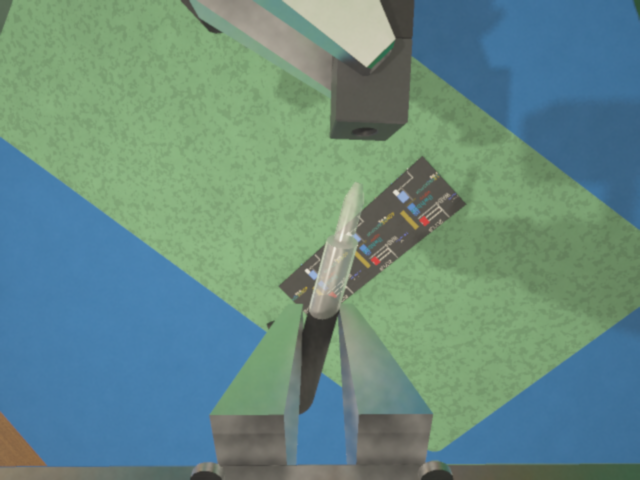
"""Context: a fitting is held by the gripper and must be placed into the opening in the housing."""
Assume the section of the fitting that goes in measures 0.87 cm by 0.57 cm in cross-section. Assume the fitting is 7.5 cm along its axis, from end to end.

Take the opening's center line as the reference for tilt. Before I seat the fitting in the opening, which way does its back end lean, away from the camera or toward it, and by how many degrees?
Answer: Away from the camera, by 7 degrees.
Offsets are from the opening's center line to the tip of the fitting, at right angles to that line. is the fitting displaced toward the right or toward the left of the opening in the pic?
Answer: toward the left
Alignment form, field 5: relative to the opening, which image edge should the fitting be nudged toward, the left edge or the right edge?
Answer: Right edge
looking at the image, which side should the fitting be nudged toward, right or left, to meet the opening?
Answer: right
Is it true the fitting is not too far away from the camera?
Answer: No
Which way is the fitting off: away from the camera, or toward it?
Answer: away
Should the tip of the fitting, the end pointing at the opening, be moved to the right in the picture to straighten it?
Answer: No
